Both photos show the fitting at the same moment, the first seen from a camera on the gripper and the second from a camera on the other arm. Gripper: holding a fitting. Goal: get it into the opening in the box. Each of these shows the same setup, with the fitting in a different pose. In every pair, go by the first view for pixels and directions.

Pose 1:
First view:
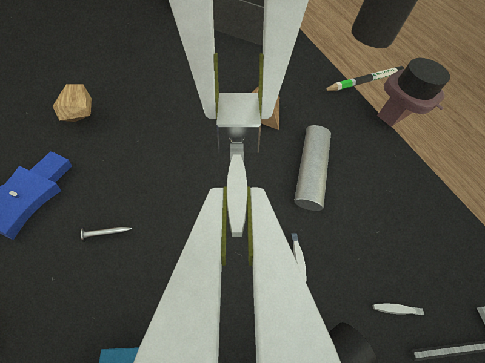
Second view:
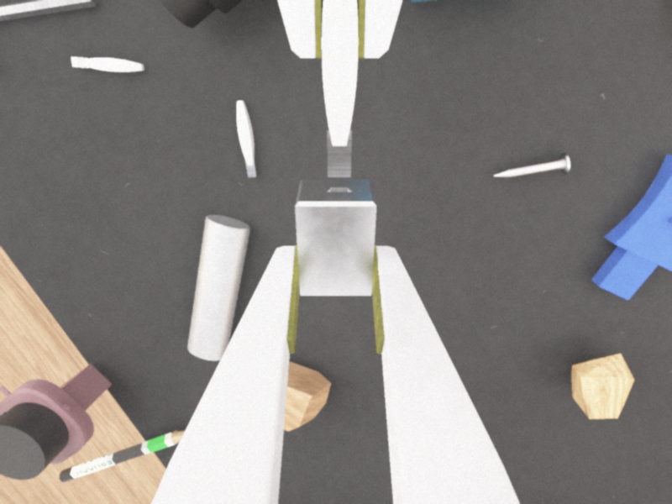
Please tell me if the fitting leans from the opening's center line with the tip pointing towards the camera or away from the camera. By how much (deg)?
0.0°

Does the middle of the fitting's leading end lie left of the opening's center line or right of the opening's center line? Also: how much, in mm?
0.0 mm

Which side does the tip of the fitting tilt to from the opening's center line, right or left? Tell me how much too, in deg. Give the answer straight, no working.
0.0°
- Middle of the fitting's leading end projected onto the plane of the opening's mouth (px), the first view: [236, 140]

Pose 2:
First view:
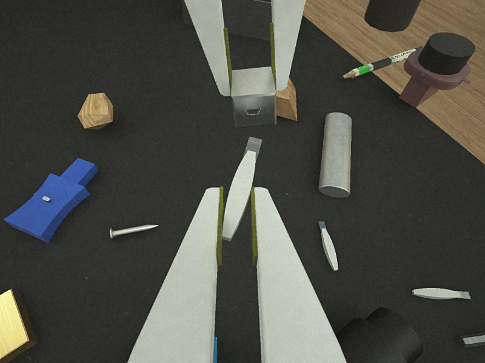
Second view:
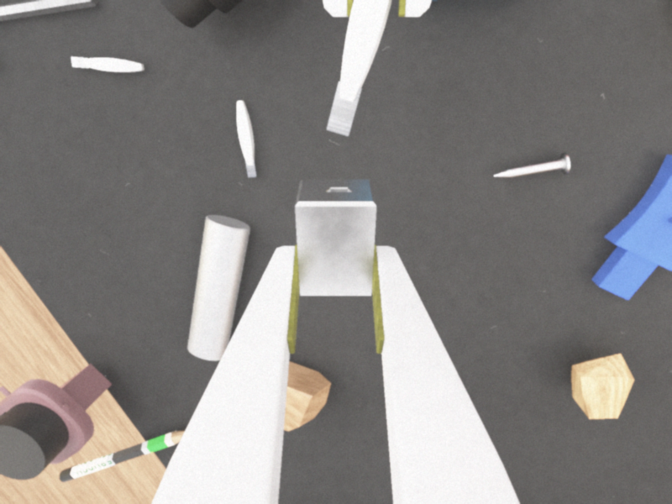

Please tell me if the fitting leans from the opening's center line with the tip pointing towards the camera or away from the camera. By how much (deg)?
9.9° towards

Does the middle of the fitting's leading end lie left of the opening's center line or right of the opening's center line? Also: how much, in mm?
0.3 mm right

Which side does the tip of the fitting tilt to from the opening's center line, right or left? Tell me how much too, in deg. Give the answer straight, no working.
15.4° right
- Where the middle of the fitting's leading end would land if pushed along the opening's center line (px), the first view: [254, 123]

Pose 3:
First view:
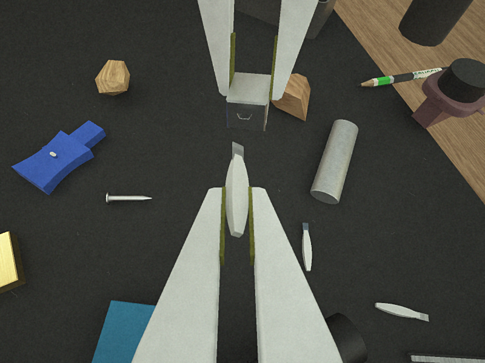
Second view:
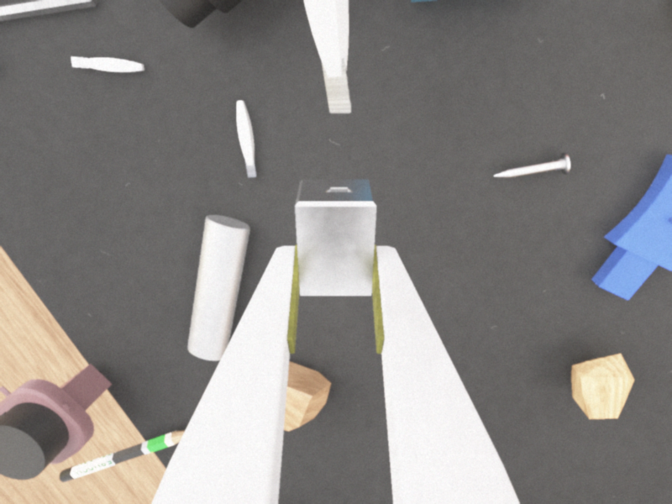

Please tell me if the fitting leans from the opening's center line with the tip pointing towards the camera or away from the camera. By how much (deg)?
3.1° away

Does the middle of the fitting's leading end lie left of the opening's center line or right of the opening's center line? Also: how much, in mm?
0.2 mm left

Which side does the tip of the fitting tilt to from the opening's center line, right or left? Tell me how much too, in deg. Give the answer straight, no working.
8.5° left
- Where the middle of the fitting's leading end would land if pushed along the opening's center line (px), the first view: [242, 120]

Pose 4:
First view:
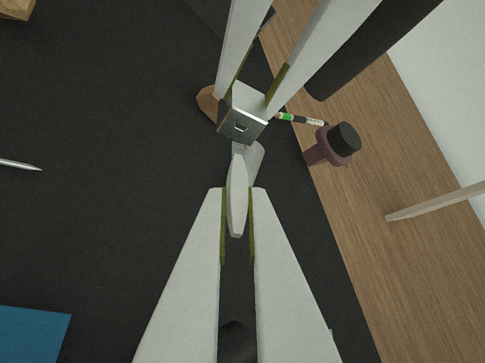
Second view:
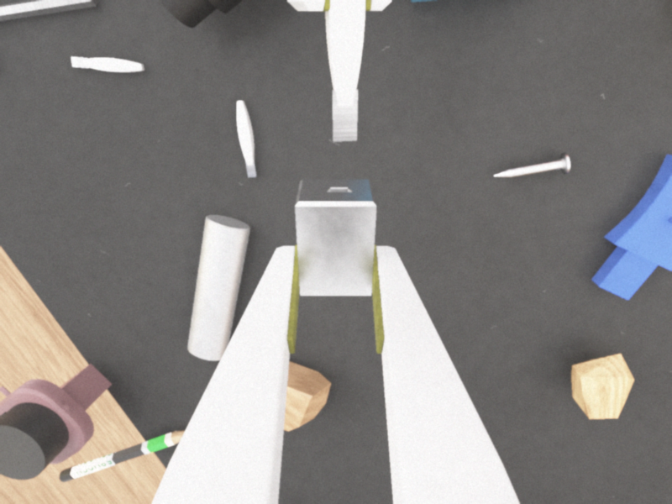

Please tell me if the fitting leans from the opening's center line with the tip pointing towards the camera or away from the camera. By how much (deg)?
1.6° towards

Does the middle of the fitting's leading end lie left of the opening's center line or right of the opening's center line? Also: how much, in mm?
1.2 mm left

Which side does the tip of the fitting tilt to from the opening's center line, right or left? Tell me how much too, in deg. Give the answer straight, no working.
0.4° right
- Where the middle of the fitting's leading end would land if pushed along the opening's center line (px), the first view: [237, 127]

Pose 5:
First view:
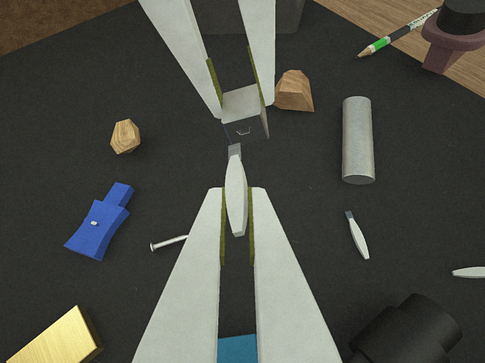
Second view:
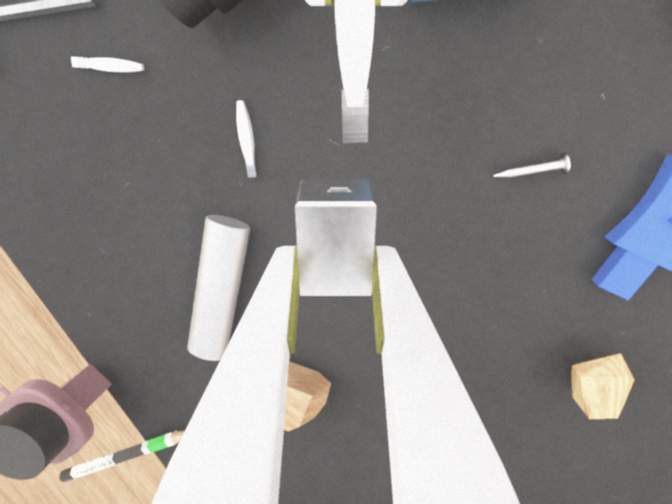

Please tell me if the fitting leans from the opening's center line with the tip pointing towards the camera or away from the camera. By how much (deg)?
0.5° away

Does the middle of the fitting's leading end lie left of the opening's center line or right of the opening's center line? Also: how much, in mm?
3.8 mm left

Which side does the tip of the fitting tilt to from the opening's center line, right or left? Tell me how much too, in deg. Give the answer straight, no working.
1.7° left
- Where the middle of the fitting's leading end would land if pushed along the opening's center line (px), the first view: [234, 128]

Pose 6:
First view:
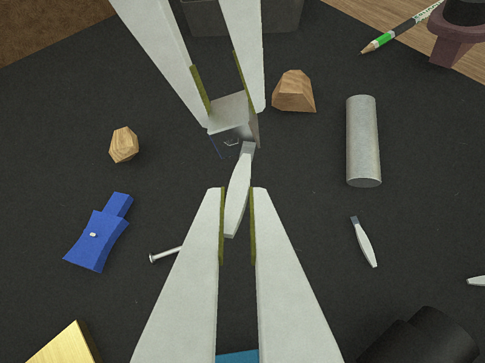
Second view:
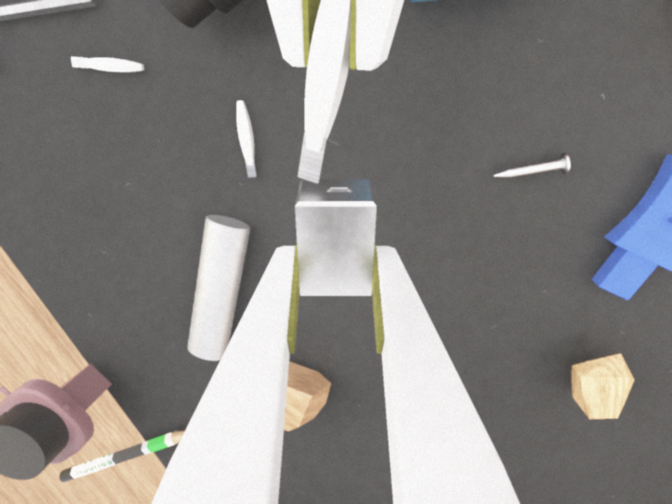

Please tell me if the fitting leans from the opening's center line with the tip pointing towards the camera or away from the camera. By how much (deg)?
3.2° towards

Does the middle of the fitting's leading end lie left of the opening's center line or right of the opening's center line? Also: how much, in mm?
6.7 mm right

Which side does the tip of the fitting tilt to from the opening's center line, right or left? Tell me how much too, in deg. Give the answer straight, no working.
10.6° right
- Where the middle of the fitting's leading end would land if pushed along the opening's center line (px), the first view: [249, 140]
